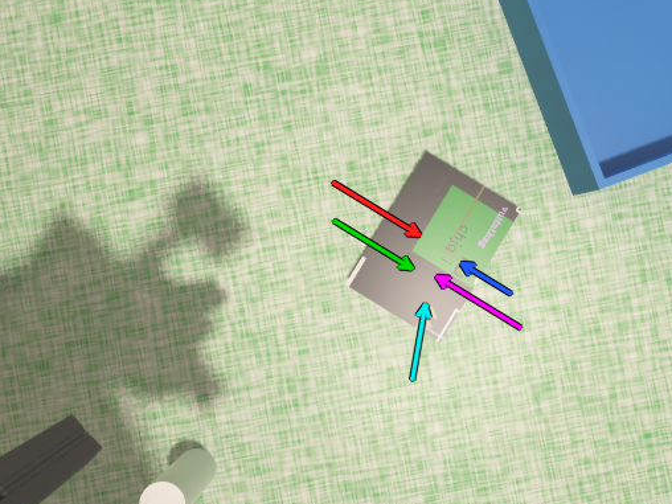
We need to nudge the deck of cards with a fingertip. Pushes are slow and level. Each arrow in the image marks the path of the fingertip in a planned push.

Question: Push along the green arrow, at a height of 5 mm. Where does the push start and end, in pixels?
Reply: From (334, 221) to (411, 268)

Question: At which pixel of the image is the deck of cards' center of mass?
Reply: (433, 246)

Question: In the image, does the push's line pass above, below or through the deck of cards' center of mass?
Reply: Below it

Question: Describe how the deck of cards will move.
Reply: It slides, and turns counterclockwise by about 25° (seen from above).
